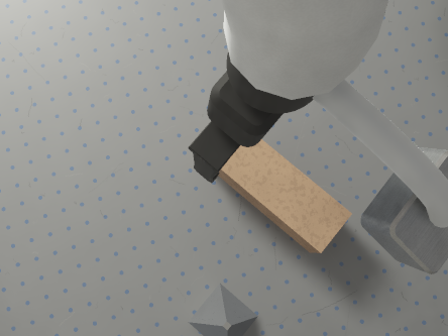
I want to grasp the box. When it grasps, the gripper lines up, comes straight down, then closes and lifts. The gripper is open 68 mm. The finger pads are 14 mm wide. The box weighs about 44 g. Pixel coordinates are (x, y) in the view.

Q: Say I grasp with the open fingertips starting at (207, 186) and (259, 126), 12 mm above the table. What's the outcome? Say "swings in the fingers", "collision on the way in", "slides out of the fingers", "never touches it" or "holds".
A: holds
